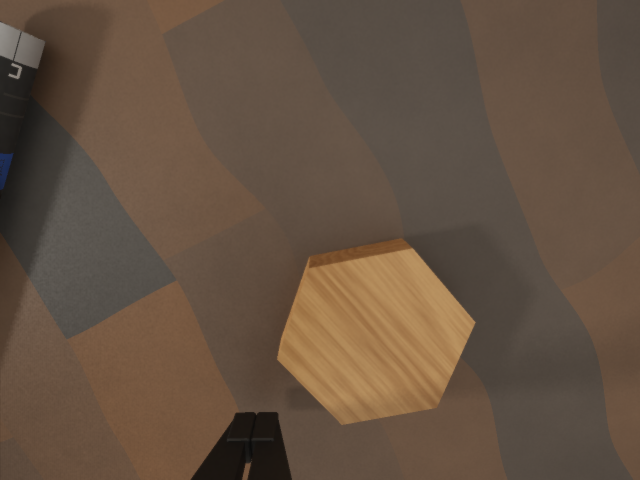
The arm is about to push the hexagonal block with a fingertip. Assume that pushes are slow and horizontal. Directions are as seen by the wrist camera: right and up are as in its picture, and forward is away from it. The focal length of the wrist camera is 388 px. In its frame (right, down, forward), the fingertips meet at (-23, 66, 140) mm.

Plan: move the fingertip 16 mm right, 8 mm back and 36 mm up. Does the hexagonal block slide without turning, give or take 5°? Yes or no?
No

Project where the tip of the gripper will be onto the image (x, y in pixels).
(299, 328)

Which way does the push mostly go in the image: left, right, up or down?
up
